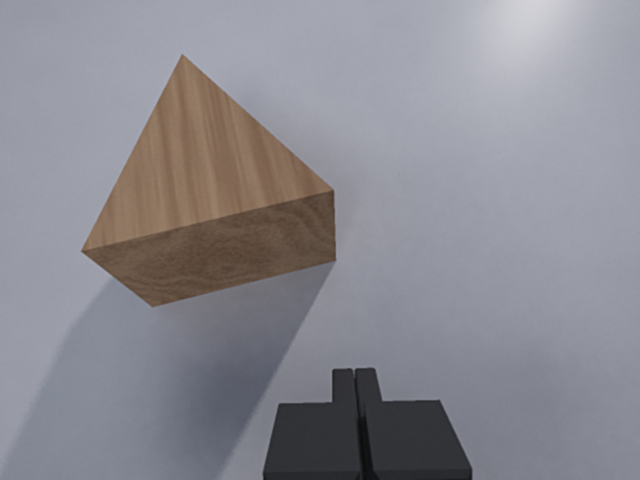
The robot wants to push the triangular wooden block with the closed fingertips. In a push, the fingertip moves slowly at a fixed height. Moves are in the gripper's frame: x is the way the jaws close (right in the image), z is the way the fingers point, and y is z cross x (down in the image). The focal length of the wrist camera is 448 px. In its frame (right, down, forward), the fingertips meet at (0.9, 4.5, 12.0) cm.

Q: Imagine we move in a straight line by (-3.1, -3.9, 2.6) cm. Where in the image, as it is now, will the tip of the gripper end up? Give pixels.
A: (250, 250)

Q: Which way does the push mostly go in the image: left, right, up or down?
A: up

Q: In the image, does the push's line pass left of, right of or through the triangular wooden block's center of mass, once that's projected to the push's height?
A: Through it

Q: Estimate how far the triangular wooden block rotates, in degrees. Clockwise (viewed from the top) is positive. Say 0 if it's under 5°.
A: 0
